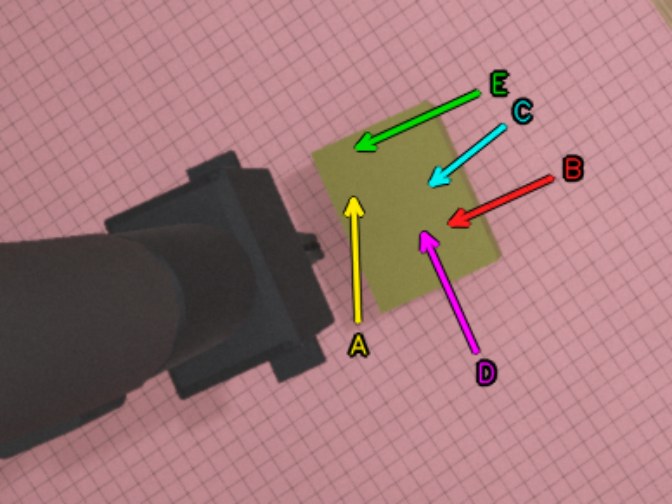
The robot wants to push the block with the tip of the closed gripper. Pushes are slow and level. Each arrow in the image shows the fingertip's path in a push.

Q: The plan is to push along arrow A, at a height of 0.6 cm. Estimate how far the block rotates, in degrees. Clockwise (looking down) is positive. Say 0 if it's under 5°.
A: 10
